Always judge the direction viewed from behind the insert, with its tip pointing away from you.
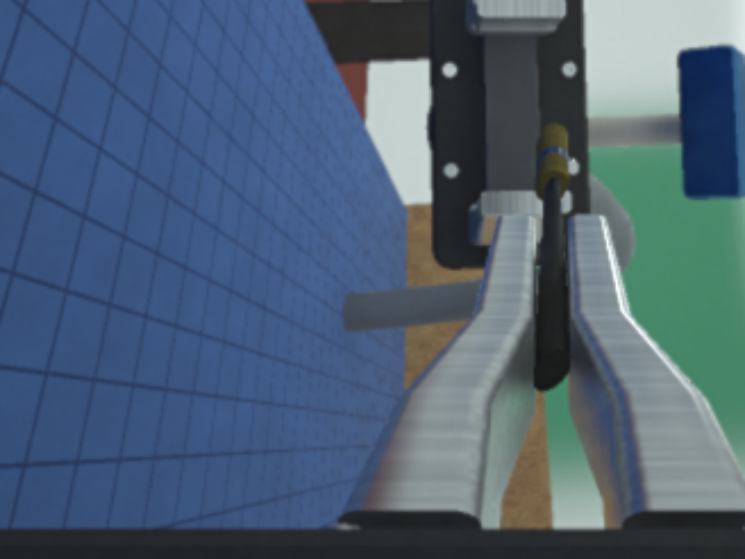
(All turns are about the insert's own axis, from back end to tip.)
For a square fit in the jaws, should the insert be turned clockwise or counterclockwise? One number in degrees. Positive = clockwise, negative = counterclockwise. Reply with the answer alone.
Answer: -19.1
